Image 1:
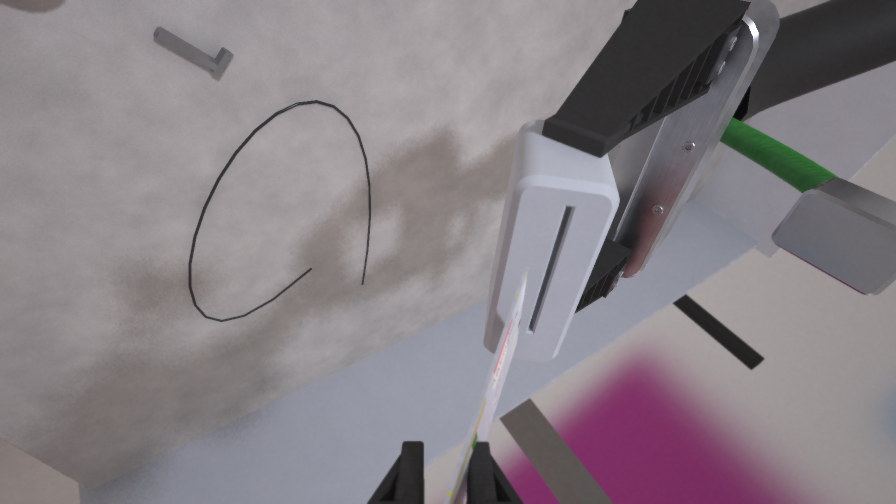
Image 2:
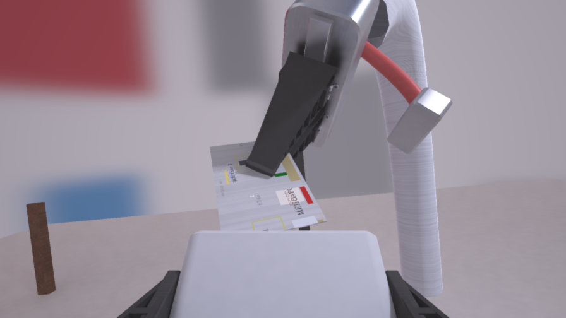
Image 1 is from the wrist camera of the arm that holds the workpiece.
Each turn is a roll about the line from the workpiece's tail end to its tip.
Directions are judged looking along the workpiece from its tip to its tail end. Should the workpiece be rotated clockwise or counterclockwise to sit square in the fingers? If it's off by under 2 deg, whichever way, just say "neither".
Counterclockwise

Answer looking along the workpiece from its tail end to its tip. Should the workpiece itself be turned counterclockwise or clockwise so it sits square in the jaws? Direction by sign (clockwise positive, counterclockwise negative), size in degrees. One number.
5

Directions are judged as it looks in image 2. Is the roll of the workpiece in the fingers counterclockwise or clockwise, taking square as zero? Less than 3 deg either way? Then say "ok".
Clockwise
